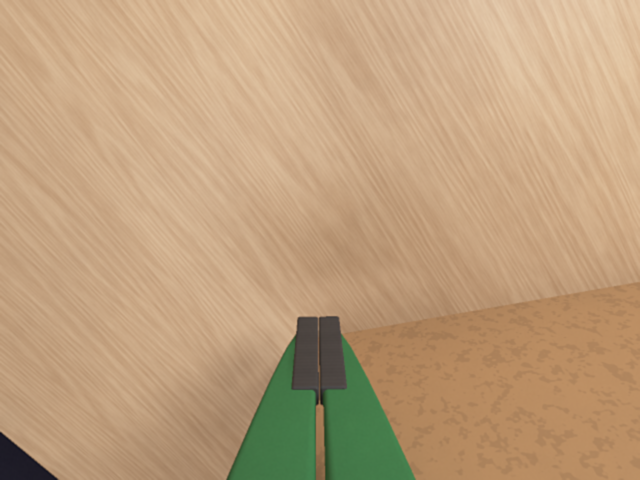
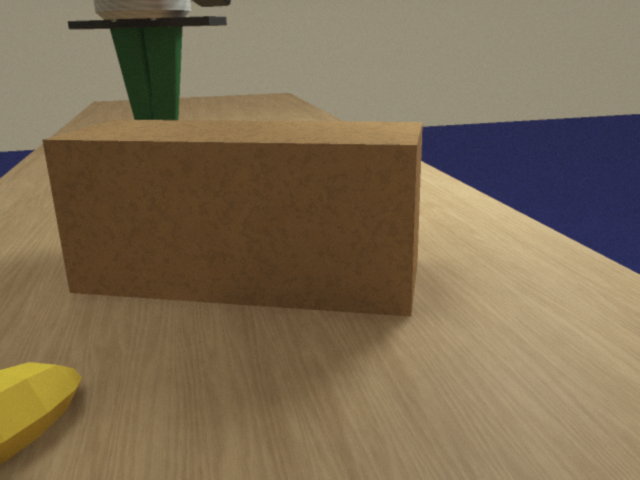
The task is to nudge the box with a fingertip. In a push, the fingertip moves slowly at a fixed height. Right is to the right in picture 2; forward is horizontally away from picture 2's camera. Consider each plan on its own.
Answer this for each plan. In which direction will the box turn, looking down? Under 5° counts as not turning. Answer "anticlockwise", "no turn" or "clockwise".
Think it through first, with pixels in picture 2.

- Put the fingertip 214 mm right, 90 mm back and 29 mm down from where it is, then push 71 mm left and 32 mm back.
Center of mass: (246, 207)
Path: (456, 260) to (352, 281)
Looking along the push, its line passes 59 mm left of the center of mass.
Pushing on the left turns it clockwise.
Answer: clockwise

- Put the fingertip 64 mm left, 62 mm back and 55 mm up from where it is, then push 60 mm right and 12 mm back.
Center of mass: (246, 207)
Path: (37, 136) to (121, 137)
Looking along the push, its line passes 2 mm right of the center of mass.
That leaves almost no lever to turn it.
Answer: no turn
